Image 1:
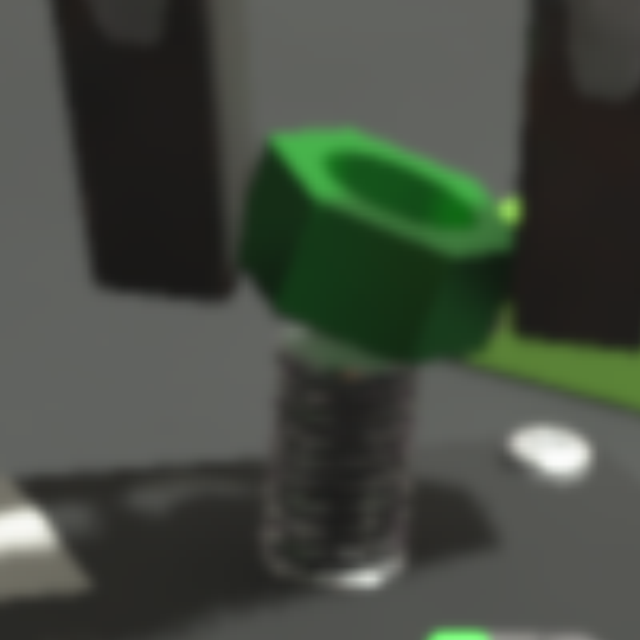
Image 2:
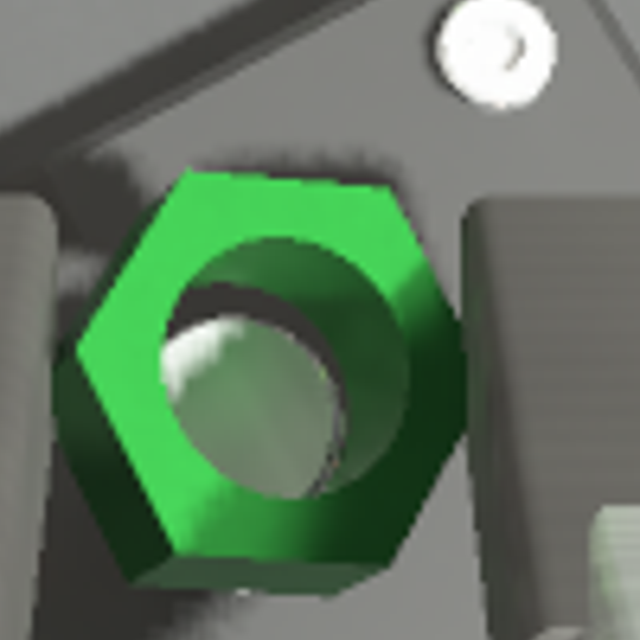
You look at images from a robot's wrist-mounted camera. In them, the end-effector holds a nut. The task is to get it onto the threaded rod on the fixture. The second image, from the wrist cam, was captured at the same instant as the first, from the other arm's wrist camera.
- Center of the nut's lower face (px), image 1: [353, 304]
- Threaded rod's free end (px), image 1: [350, 343]
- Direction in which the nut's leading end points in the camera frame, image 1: [-0.38, 0.84, 0.38]
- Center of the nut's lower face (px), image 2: [231, 406]
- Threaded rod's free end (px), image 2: [232, 422]
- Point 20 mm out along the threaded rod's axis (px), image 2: [229, 285]
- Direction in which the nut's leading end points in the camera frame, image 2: [-0.28, 0.44, 0.85]
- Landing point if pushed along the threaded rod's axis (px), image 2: [231, 418]
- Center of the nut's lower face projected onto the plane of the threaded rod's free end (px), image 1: [350, 342]
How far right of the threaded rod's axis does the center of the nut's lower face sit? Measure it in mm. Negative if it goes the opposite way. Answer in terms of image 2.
0.0
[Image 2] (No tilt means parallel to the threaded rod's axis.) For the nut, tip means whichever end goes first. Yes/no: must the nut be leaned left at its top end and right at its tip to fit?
yes
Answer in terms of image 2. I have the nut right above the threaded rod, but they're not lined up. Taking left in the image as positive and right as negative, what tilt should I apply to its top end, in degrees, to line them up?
16°
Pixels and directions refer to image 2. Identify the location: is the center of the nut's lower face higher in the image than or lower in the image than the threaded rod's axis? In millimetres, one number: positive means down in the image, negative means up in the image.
-0.1
